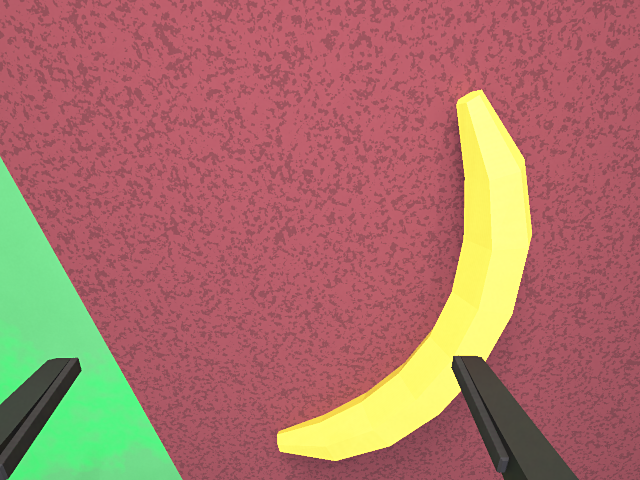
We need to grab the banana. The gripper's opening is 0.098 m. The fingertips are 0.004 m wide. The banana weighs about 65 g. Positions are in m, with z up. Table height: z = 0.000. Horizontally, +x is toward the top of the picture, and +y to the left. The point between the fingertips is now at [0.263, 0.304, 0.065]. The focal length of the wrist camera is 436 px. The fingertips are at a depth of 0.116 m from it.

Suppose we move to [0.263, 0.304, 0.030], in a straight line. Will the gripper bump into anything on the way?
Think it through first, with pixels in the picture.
Path of the gripper's tip: [268, 362] to [276, 292]
Height above the table: 0.065 m to 0.030 m
Nothing is in the way.
Answer: No

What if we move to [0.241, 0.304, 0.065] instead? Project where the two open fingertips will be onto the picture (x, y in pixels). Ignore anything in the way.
[99, 424] and [442, 420]

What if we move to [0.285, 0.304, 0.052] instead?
[84, 265] and [447, 265]

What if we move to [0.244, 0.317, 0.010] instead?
[125, 307] and [372, 306]

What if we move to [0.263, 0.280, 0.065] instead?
[173, 361] and [539, 359]

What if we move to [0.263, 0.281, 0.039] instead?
[193, 305] and [497, 304]

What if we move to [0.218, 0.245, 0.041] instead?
[309, 413] and [577, 410]

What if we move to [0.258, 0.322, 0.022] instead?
[90, 294] and [364, 293]
